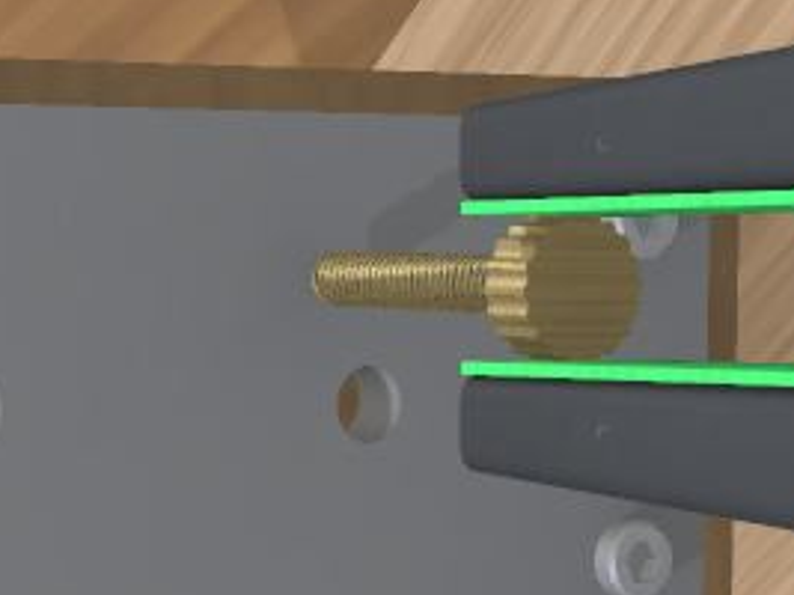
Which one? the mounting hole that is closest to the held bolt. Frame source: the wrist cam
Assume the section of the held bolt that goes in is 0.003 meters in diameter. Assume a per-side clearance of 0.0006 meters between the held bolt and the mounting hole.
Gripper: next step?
Shift the held bolt 6.6 mm toward the bottom of the picture and 3.7 mm away from the viewer. Then push it straight in.
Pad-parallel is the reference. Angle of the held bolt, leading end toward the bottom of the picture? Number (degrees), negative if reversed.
-2
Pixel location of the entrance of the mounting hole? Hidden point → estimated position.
(368, 404)
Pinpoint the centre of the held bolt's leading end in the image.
(333, 278)
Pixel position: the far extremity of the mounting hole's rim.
(400, 406)
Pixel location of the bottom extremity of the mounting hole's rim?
(366, 442)
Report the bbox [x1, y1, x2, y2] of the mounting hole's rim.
[337, 366, 400, 442]
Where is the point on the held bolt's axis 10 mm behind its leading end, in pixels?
(452, 283)
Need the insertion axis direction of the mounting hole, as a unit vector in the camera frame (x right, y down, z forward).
[-0.40, -0.03, 0.91]
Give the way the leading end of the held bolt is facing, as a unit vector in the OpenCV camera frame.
[-0.40, -0.03, 0.91]
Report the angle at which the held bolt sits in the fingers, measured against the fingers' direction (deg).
2 degrees
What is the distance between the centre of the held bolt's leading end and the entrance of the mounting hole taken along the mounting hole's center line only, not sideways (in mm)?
1.1 mm
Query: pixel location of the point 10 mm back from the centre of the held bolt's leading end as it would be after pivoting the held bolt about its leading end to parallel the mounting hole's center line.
(452, 282)
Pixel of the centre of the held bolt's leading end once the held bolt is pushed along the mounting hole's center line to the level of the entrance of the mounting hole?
(321, 277)
